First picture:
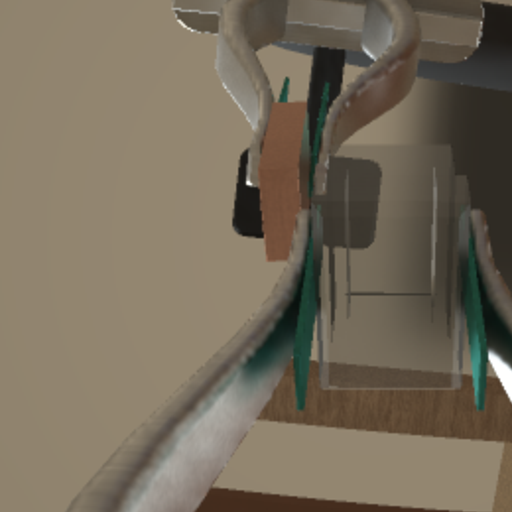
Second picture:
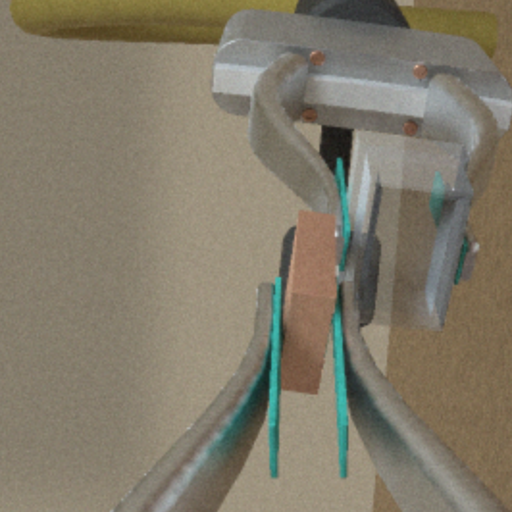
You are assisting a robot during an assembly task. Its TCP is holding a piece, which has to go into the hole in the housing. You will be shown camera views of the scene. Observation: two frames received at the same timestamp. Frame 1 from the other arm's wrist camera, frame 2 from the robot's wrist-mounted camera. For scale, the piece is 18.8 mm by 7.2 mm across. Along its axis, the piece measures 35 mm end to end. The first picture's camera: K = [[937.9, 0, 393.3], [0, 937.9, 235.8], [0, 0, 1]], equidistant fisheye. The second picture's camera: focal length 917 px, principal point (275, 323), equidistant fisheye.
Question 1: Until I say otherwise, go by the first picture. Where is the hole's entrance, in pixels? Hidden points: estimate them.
(390, 225)
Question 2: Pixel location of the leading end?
(281, 216)
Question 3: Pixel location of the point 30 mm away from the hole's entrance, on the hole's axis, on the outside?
(391, 156)
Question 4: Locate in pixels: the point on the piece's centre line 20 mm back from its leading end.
(288, 170)
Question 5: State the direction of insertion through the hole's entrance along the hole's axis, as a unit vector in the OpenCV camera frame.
[0.00, 0.49, -0.87]
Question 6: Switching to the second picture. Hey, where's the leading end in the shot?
(310, 255)
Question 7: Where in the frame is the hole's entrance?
(408, 259)
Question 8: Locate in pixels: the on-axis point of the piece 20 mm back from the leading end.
(307, 303)
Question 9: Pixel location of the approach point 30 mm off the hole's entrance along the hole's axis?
(426, 336)
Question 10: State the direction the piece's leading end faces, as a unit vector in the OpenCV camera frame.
[0.06, -0.49, 0.87]
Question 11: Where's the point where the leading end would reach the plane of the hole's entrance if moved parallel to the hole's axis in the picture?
(310, 251)
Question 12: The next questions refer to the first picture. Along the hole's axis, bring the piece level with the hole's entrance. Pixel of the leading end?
(280, 222)
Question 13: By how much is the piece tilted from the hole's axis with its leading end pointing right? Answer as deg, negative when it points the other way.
2.0
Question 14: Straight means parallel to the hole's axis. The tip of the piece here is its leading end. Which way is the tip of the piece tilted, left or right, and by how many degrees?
Right, 2.0 degrees
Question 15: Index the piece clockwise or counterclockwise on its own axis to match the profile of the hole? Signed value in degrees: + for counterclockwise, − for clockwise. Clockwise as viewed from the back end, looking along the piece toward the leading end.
1.3
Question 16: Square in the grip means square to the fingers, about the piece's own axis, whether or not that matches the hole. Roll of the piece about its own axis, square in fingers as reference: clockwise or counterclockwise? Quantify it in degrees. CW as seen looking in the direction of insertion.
9.3° clockwise
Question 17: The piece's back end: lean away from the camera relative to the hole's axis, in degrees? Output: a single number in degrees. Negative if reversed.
1.2
